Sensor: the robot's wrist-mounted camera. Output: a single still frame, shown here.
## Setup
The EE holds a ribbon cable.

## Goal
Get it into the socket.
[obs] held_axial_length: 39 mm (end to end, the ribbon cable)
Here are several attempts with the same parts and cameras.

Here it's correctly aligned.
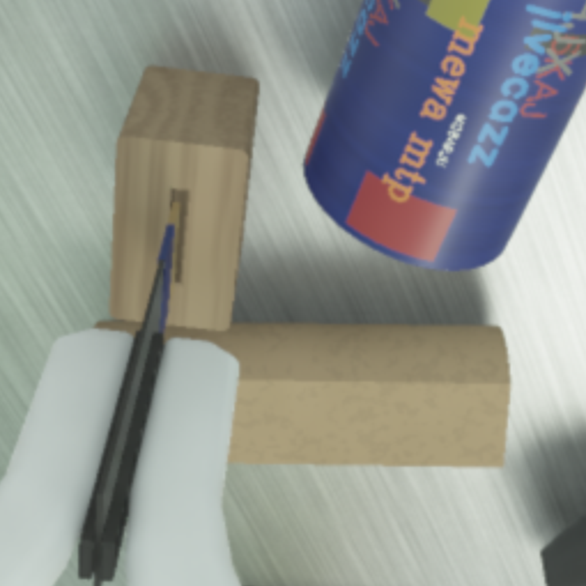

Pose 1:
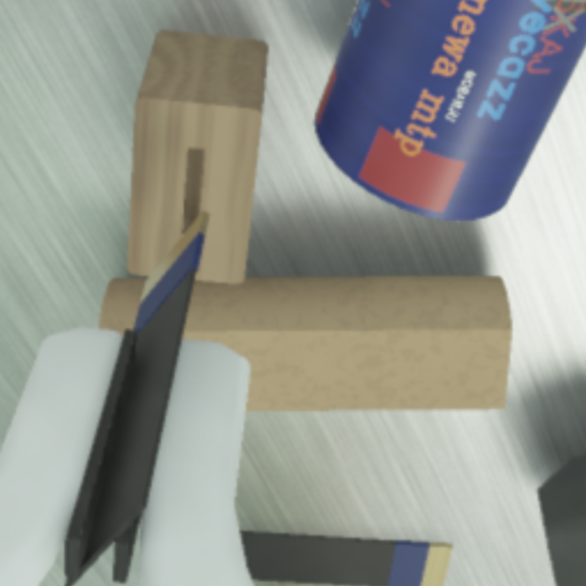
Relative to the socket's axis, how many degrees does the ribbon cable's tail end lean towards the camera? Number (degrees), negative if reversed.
+1
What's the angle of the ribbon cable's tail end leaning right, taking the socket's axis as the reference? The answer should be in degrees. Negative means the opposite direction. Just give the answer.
-2
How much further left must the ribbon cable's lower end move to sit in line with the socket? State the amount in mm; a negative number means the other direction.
-0.6
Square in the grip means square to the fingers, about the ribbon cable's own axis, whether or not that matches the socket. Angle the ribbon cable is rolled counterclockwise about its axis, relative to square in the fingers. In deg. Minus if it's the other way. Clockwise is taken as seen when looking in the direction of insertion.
-29
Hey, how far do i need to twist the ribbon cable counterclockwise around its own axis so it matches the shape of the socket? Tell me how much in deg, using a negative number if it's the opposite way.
+29
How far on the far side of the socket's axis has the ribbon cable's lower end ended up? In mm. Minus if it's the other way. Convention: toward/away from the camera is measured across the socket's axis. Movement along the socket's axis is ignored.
+1.9

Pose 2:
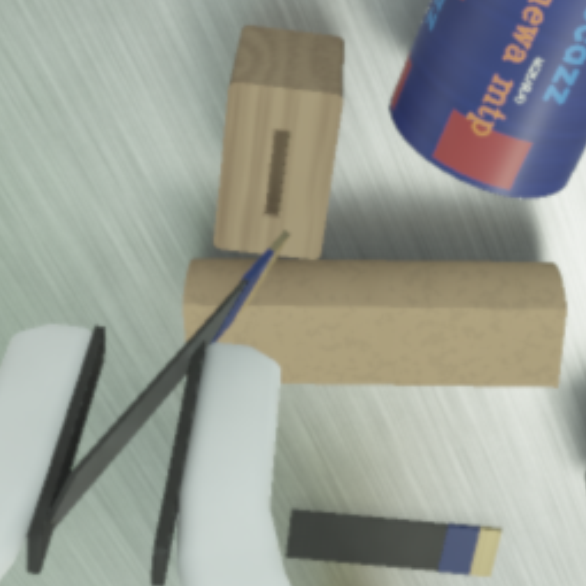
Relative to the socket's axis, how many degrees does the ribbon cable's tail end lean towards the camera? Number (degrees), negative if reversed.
+3
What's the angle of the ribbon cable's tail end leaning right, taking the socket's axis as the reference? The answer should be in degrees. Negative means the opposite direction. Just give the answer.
-23
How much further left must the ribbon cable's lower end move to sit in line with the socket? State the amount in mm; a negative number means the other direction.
+0.1
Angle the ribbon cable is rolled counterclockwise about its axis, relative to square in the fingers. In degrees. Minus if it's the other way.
-20
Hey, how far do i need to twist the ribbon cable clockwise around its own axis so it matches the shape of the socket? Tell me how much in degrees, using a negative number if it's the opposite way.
-19
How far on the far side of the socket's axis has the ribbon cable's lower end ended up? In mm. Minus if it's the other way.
-0.5

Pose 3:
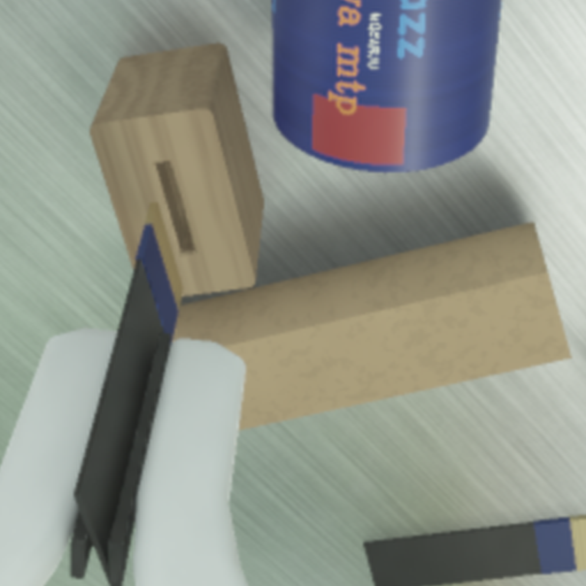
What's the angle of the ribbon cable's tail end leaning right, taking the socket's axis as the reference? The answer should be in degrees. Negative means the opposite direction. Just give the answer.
0
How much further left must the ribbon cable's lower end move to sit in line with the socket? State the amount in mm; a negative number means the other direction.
+0.1
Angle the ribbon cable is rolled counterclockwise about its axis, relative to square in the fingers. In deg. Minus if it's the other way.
+17
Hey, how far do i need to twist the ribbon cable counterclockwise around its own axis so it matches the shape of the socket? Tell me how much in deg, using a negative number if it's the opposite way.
0
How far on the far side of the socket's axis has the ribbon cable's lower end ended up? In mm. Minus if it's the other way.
+0.4

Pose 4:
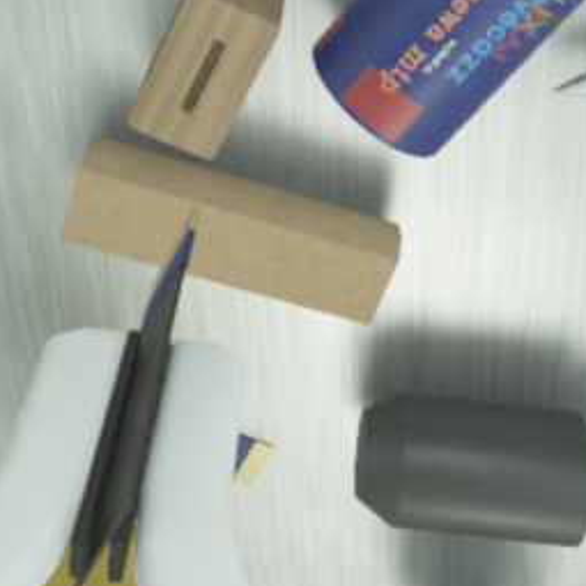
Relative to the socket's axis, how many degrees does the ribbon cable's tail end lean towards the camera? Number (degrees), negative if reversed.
0
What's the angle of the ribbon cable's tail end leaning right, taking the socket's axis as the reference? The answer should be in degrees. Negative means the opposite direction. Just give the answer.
0
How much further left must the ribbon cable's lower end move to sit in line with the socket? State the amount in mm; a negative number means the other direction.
+2.4
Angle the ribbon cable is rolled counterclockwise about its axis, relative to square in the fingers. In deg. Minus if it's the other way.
-19
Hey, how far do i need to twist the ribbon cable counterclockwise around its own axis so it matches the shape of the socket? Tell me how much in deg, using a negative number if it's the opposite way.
0
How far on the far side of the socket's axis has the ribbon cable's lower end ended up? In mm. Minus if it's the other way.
-1.1

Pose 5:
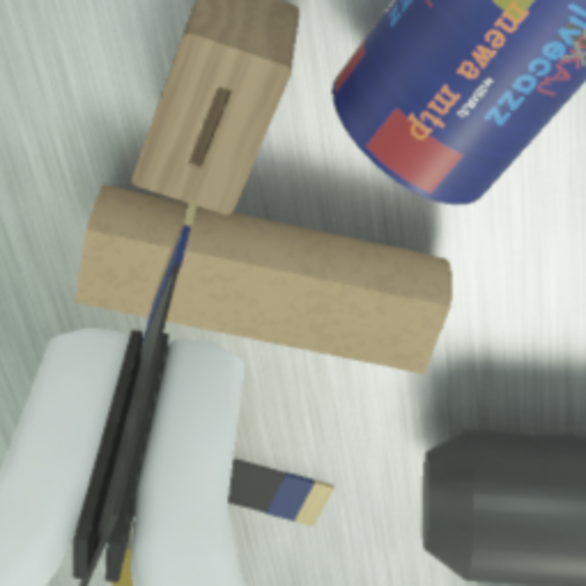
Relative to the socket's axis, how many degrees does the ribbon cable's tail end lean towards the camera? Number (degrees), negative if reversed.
0
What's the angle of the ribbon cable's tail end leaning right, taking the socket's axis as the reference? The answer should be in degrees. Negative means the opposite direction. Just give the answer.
0
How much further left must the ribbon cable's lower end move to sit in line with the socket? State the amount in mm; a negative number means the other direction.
-0.3
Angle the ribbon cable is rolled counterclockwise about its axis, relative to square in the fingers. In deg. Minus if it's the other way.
-14
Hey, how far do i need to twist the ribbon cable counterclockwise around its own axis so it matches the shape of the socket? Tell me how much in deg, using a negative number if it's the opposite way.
0

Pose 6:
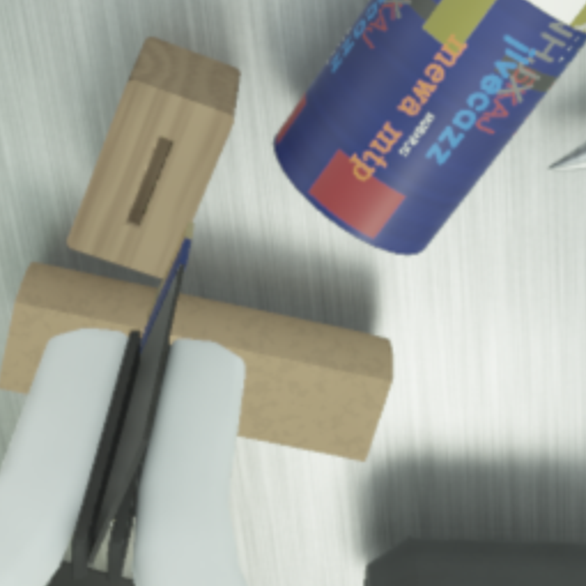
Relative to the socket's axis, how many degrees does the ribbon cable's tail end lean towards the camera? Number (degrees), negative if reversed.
+4
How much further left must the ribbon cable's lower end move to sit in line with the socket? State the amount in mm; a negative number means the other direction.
+5.3
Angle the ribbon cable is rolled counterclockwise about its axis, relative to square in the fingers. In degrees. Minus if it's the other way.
-16
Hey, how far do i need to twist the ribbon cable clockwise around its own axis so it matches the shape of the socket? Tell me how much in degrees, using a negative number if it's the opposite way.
-1
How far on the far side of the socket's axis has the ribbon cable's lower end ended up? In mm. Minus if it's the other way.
+0.2

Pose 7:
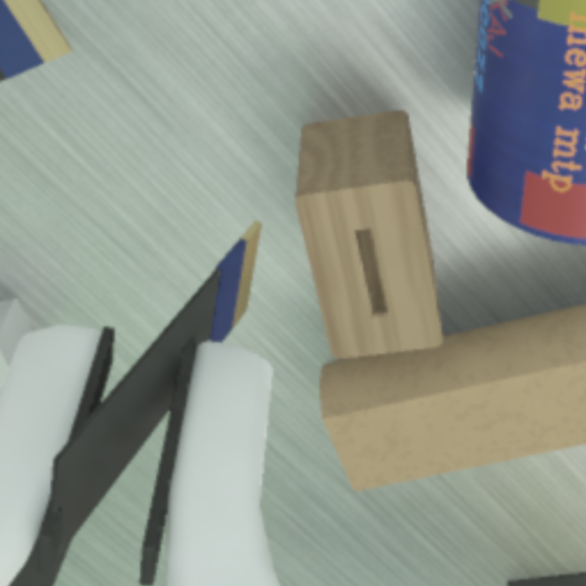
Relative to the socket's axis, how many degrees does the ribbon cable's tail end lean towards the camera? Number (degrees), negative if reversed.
+5
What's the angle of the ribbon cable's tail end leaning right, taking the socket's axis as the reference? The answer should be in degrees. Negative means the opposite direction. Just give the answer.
-20
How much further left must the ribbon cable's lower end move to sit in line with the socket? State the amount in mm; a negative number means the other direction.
-14.6
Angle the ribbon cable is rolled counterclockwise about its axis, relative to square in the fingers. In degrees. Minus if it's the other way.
-3
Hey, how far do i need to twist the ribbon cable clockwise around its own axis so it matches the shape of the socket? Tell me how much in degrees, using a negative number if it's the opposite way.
-20
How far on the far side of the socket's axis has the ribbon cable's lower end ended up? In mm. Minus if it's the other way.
-7.6
